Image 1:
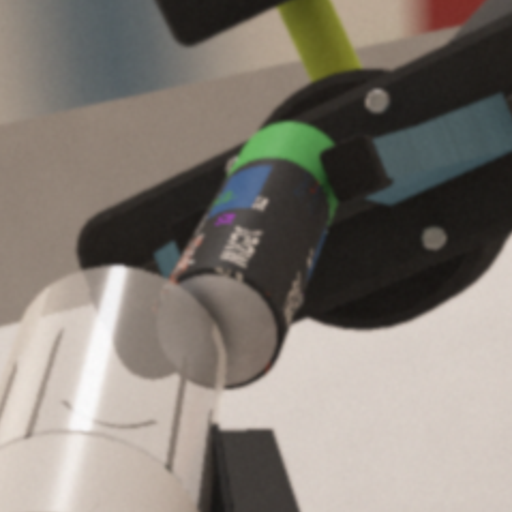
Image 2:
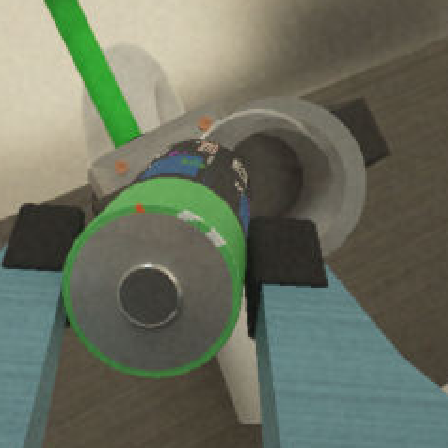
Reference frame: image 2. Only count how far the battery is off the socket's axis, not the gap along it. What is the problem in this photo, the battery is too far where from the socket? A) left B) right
A

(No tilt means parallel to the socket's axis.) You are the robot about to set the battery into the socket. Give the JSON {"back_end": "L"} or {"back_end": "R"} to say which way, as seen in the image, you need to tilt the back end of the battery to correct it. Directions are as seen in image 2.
{"back_end": "R"}

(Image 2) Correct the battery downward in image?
No

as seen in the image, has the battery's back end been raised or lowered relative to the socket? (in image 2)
it's been lowered.

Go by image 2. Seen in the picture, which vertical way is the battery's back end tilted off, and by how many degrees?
Down, 7°
